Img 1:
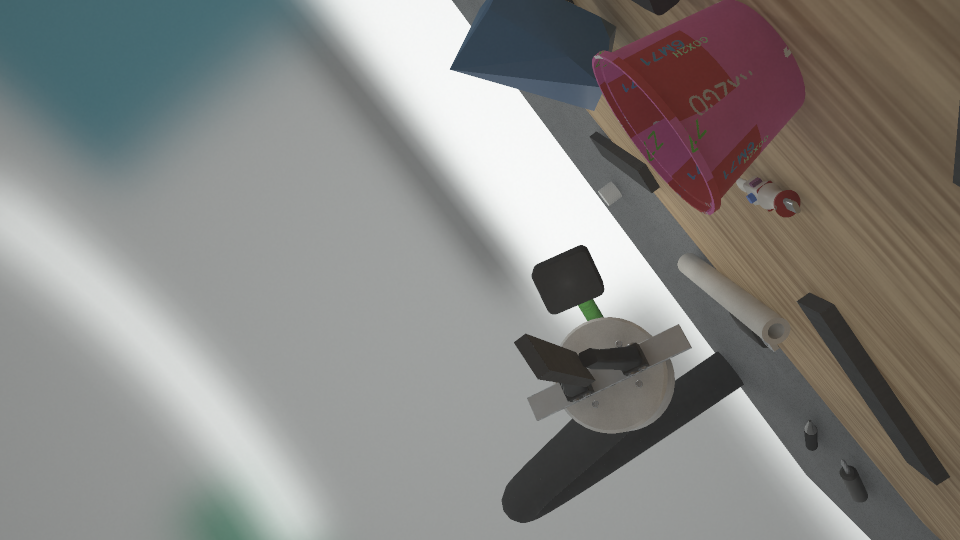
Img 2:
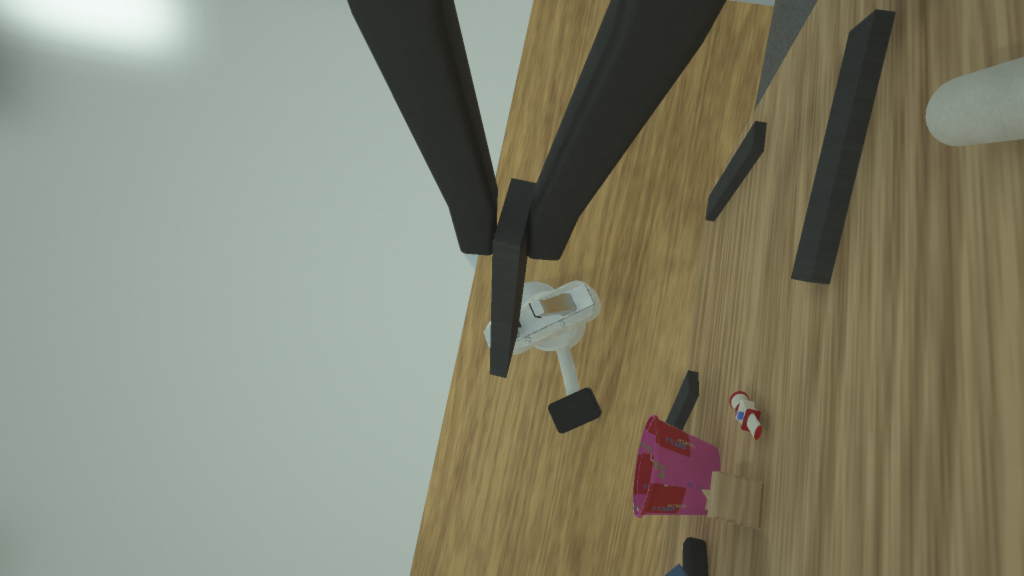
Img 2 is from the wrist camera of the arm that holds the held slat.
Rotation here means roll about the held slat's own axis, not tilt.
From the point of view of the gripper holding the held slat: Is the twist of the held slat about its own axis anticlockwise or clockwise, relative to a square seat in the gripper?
clockwise

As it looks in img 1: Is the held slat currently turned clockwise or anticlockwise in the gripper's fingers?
anticlockwise
